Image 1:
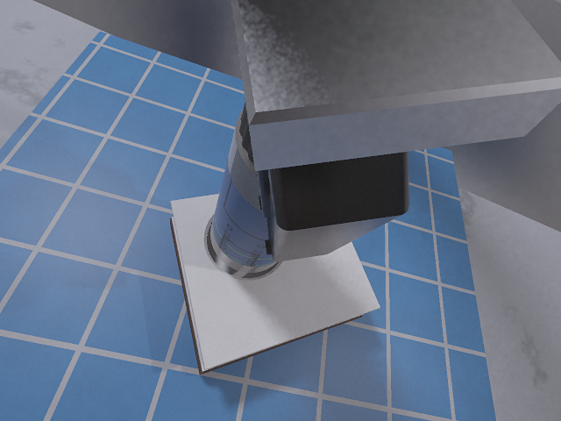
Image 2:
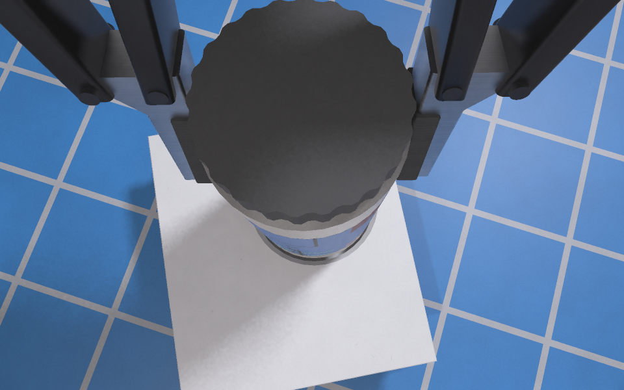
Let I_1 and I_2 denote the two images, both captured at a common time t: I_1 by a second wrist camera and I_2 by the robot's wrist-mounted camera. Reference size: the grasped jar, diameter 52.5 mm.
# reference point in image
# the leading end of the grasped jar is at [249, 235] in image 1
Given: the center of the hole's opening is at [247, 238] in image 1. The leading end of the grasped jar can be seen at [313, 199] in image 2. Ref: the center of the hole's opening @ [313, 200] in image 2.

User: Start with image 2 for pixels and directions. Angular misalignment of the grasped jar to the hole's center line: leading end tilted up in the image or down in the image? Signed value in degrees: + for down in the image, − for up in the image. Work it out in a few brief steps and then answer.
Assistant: Leading end at [313, 199]
50 mm back along its center line: [310, 174]
If it were straight, that would be at [315, 171]
The difference has a component of 2.4 px down in the image
At about 2.77 px/mm, that's 2.4 / 2.77 = 0.9 mm
Its rear end leans asin(0.9 / 50) = 1° that way, so its leading end points up in the image
=> -1

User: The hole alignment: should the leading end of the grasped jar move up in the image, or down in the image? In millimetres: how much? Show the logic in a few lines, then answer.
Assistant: Leading end at [313, 199], hole at [313, 200]
Gap along the axis ≈ 5.4 mm
Pushed straight in, it lands at [313, 201]
Its miss has a component of 1.0 px down in the image
Scale that way ≈ 2.14 px/mm
Offset = 1.0 / 2.14 = 0.5 mm
=> up, 0.5 mm

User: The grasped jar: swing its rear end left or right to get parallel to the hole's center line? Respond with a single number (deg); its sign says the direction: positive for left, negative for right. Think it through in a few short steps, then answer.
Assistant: Leading end at [313, 199]
50 mm back along its center line: [310, 174]
If it were straight, that would be at [315, 171]
The difference has a component of 5.1 px left
At about 2.86 px/mm, that's 5.1 / 2.86 = 1.8 mm
Its rear end leans asin(1.8 / 50) = 2° that way, so its leading end points right
=> -2
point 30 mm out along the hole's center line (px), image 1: [255, 220]
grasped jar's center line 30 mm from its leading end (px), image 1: [258, 217]
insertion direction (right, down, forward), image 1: [-0.26, 0.47, 0.84]
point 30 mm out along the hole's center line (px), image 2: [314, 186]
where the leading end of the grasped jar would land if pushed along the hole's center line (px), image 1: [247, 238]
